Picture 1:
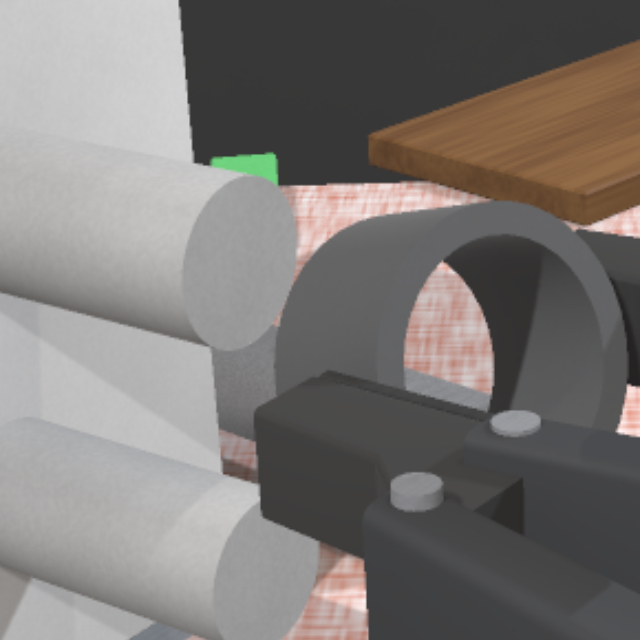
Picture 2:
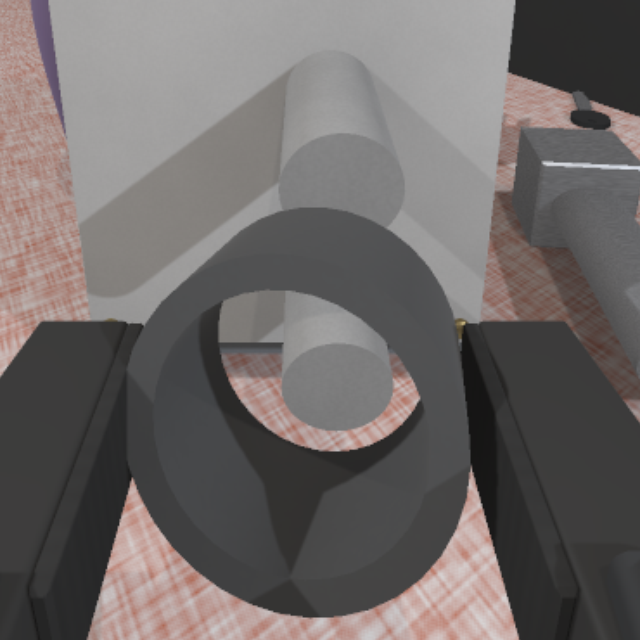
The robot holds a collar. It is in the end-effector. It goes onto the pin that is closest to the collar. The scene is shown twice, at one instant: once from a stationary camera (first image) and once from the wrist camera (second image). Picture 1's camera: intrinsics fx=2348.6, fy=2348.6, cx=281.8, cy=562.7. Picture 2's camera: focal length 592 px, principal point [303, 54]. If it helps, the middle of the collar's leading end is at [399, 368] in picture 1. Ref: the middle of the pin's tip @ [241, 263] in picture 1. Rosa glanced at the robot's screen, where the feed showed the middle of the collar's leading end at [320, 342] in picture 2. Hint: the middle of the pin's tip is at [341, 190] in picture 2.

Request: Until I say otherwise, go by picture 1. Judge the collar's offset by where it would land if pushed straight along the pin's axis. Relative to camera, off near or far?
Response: Near
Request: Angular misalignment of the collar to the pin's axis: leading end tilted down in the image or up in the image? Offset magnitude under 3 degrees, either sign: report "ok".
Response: down
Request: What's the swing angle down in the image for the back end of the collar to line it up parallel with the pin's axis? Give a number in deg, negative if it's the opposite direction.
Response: 10
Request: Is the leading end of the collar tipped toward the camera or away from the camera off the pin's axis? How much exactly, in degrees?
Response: away, 19 degrees
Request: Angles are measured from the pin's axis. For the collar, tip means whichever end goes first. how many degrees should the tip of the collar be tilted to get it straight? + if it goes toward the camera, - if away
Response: +19°
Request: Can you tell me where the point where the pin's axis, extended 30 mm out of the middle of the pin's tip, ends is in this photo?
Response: [454, 312]
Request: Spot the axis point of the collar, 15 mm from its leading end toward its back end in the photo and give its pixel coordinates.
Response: [487, 364]
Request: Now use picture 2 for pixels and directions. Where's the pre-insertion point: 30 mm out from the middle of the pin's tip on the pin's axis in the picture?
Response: [358, 330]
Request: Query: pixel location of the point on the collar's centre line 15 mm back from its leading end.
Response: [292, 413]
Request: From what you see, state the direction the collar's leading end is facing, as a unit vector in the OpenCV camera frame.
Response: [0.21, 0.01, 0.98]
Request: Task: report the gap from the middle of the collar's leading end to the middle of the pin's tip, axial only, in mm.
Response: 25 mm
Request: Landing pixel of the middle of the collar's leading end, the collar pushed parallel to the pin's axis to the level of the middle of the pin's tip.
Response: [316, 223]
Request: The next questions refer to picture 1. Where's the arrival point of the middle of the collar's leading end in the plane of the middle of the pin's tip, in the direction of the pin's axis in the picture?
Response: [222, 323]
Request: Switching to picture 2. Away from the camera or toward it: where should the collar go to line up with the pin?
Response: Toward it
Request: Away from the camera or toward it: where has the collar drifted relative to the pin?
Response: Away from it
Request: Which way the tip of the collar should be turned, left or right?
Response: It should be turned to the left.
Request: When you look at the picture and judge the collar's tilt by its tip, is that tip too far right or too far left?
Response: The tip is too far right.
